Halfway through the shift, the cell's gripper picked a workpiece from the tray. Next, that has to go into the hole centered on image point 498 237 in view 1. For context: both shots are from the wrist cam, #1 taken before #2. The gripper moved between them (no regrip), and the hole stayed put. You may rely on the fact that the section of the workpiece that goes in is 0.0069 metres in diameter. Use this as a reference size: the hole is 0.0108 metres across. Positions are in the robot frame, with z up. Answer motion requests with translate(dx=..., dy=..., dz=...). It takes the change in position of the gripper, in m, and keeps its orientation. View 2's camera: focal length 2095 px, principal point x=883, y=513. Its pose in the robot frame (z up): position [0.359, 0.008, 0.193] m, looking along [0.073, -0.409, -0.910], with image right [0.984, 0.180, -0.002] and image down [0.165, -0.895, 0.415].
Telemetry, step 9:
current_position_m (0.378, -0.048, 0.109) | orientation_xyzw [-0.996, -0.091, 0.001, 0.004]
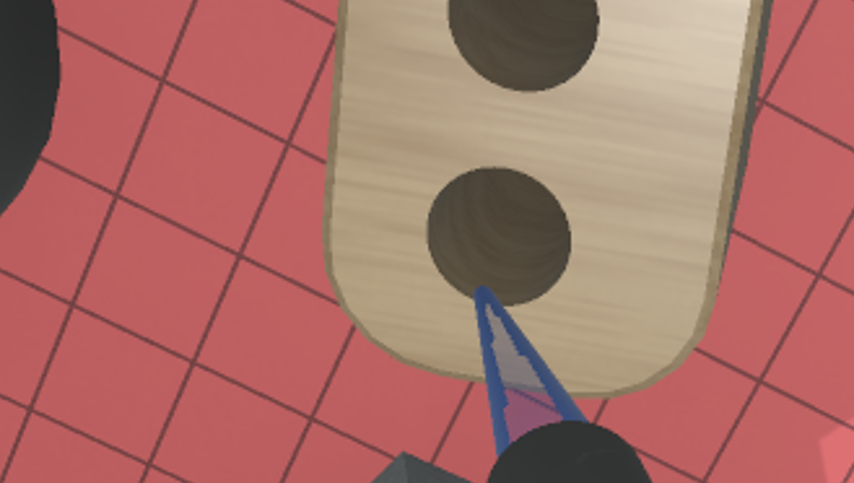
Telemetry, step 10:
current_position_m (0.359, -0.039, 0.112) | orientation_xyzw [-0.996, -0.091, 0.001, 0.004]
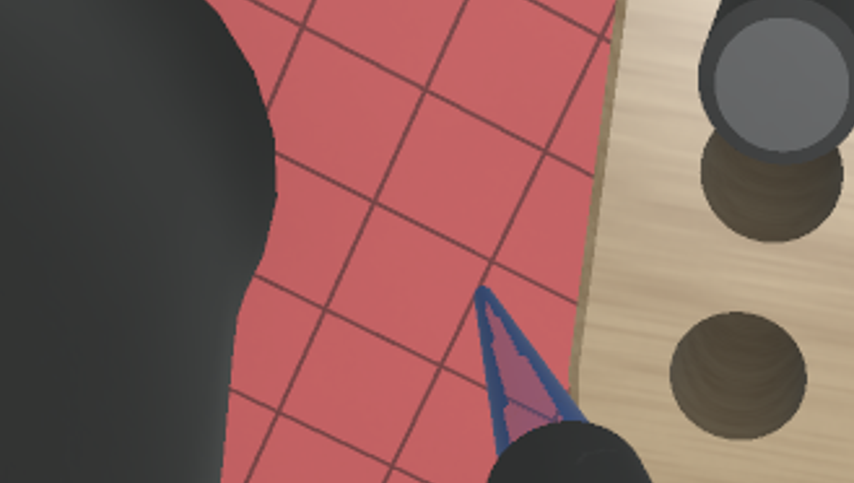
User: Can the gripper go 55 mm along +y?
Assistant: translate(dx=0.000, dy=0.055, dz=0.000)

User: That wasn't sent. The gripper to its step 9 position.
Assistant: translate(dx=0.019, dy=-0.009, dz=-0.003)

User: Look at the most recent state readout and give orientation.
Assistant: [-0.996, -0.091, 0.001, 0.004]
